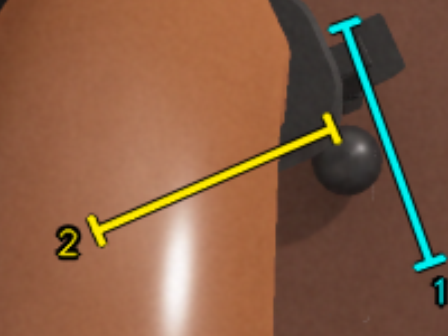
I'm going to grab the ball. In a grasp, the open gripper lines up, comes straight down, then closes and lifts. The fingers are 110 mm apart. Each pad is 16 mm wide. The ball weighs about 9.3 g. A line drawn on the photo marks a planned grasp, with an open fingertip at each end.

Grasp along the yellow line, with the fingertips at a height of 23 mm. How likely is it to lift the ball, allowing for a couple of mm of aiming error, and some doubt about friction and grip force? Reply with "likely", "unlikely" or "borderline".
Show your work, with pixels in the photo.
Open fingertips: (96, 230) and (332, 128)
Way in: a finger hits the ball at (342, 143).
Answer: unlikely
